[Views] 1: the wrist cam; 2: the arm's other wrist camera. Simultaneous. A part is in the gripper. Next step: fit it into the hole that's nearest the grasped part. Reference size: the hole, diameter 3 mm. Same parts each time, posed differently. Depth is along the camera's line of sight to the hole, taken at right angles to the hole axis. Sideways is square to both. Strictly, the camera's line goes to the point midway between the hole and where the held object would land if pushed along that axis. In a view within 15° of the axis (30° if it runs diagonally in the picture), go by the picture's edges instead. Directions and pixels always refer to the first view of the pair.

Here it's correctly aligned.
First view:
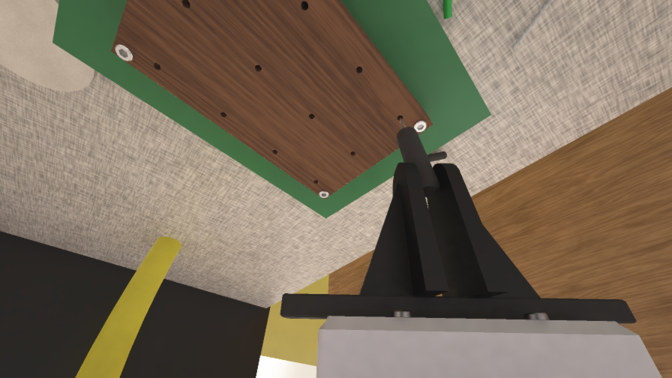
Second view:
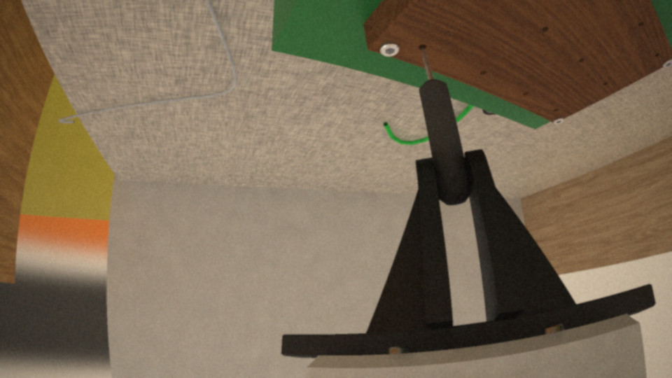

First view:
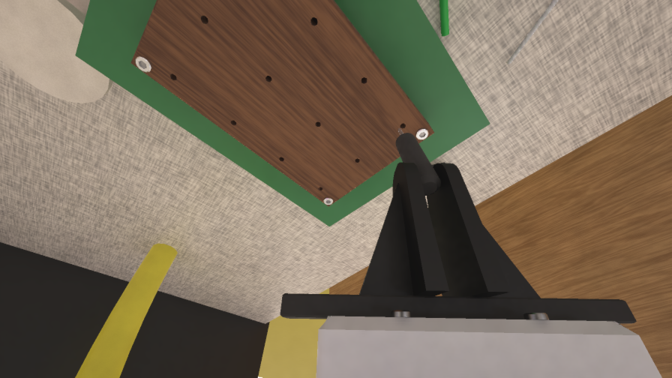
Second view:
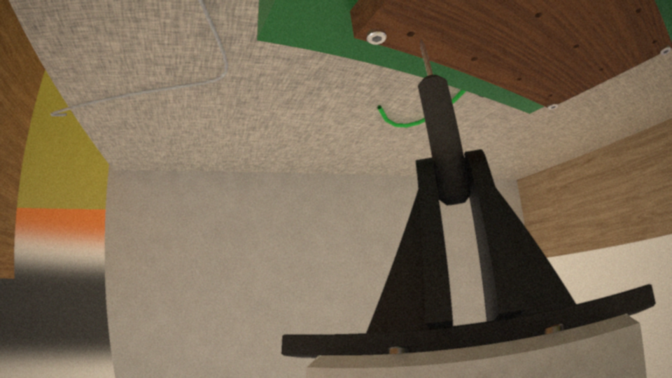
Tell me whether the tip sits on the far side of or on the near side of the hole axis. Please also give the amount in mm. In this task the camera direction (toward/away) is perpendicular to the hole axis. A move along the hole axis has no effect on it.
Near side, 1.5 mm
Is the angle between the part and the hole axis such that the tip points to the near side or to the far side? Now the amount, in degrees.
Far side, 4 degrees
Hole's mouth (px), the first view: [402, 126]
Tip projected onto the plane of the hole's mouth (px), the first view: [397, 125]
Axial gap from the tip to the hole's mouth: 2.6 mm

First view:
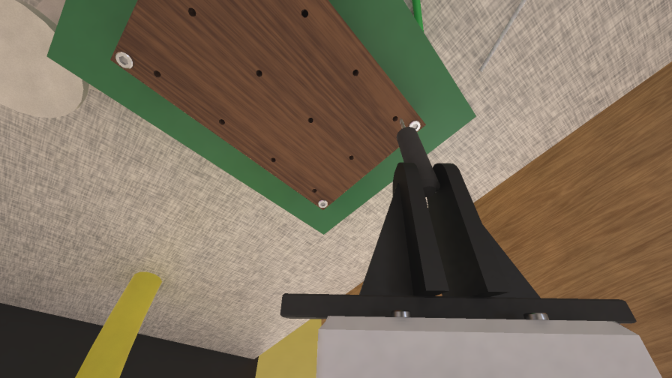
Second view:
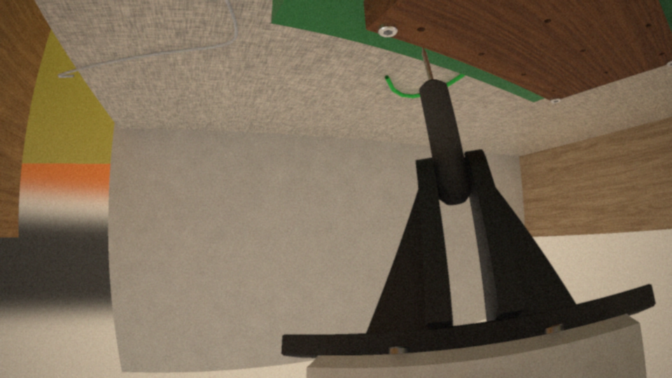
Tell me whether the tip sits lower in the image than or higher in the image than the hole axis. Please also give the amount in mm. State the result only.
Higher, 2.6 mm
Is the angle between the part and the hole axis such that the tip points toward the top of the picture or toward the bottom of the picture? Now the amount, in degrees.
Up, 9 degrees
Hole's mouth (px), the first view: [395, 118]
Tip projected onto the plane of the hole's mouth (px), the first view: [396, 114]
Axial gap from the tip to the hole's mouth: 6.2 mm
